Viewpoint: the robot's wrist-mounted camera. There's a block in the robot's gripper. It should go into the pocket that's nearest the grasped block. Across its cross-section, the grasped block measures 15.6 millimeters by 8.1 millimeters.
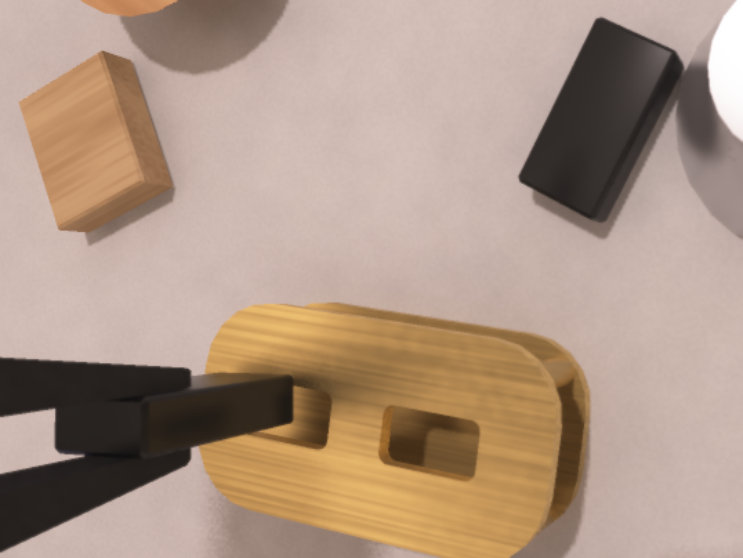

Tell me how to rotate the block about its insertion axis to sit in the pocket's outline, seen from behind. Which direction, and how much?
Clockwise, 7.7 degrees
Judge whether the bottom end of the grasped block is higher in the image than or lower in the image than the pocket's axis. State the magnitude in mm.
3.6 mm higher
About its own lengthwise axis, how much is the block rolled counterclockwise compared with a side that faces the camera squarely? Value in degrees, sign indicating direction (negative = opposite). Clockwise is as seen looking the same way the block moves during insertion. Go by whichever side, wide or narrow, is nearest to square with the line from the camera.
-10.7
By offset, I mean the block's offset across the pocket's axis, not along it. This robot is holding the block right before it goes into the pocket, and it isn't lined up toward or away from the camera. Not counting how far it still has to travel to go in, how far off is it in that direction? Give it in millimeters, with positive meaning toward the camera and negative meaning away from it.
-3.7 mm
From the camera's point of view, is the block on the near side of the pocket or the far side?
The far side.
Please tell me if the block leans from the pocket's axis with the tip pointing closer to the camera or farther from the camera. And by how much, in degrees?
0.0 degrees
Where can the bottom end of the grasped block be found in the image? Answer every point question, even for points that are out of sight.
(256, 397)
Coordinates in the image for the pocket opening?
(285, 413)
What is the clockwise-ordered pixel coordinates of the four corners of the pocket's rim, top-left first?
(246, 376), (333, 393), (326, 451), (239, 432)
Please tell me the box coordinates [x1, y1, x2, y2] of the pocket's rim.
[239, 376, 333, 451]
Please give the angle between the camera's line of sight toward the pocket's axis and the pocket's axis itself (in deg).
38.1
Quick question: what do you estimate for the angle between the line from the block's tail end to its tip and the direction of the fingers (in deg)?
0.1
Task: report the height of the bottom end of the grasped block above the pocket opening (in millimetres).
1.8
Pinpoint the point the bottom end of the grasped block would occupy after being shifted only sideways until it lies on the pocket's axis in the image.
(278, 415)
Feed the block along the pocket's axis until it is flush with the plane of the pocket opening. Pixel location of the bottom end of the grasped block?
(263, 395)
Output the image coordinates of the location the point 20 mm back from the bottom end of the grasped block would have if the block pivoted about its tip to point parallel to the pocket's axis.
(160, 414)
